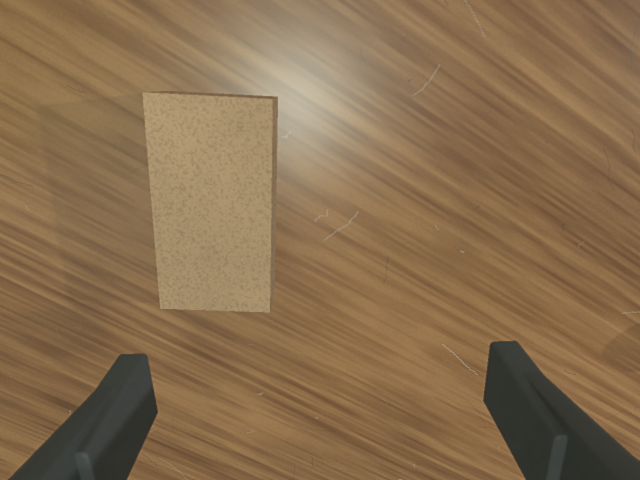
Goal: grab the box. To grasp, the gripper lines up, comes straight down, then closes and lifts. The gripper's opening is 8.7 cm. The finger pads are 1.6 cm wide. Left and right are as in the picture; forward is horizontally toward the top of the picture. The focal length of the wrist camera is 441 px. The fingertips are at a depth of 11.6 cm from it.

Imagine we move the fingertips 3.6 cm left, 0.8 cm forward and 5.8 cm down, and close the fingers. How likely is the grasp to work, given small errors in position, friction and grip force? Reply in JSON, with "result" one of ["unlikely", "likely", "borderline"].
{"result": "likely"}

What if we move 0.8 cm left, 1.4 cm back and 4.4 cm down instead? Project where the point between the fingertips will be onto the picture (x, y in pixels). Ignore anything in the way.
(296, 334)

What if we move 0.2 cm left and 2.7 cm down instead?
(313, 324)

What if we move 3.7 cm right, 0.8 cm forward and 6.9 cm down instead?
(409, 253)
